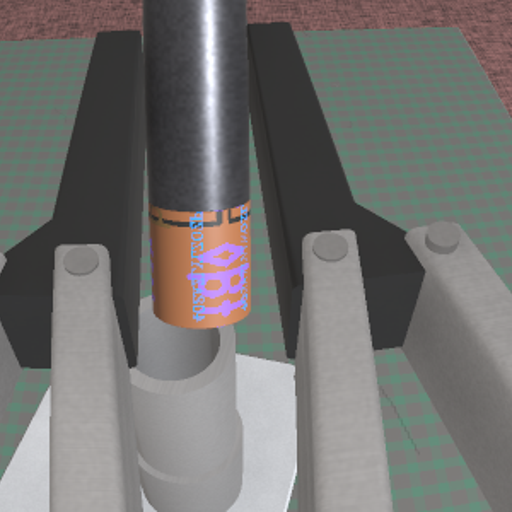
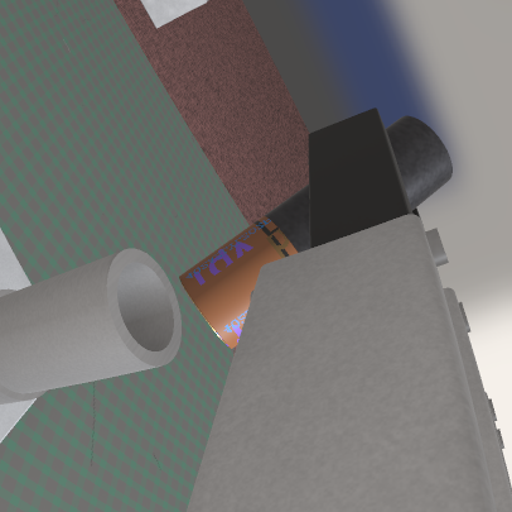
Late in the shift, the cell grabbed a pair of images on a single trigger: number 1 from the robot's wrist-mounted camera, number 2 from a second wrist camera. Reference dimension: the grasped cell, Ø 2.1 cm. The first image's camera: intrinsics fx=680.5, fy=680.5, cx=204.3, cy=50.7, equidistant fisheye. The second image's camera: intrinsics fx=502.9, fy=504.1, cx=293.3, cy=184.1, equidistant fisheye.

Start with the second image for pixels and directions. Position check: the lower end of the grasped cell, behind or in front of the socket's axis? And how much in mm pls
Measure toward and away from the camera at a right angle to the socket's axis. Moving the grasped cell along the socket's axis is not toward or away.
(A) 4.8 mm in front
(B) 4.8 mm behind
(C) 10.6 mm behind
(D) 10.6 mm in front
B

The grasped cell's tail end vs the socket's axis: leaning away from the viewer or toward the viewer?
Away

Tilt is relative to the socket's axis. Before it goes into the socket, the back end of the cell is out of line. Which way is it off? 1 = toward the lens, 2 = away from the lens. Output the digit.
2

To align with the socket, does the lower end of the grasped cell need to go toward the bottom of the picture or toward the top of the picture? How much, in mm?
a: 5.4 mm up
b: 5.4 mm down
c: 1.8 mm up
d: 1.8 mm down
a

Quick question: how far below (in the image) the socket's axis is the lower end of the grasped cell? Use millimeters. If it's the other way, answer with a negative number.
5.4

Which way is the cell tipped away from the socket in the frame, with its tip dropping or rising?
dropping

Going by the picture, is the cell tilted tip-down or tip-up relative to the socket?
tip-down
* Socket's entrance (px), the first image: x=172, y=340
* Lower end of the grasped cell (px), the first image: x=201, y=309
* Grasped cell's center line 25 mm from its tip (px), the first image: x=199, y=198
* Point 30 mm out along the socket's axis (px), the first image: x=161, y=256
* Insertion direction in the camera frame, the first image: [0.04, 0.85, 0.53]
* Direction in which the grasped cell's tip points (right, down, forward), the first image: [0.02, 1.00, 0.03]
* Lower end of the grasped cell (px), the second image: x=204, y=313
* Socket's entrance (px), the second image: x=147, y=306
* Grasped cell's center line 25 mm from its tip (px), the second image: x=289, y=251
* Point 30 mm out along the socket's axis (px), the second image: x=259, y=270
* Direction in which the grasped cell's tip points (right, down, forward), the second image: [-0.79, 0.56, -0.23]
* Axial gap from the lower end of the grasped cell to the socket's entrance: 11.7 mm
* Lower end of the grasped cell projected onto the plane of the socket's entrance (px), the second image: x=164, y=325
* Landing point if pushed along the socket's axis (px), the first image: x=204, y=339

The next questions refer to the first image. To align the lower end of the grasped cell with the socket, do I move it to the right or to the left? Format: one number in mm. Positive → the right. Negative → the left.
-7.2

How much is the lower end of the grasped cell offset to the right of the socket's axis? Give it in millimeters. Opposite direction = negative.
7.2

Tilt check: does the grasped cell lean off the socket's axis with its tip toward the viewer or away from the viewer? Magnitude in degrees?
Toward, 30°
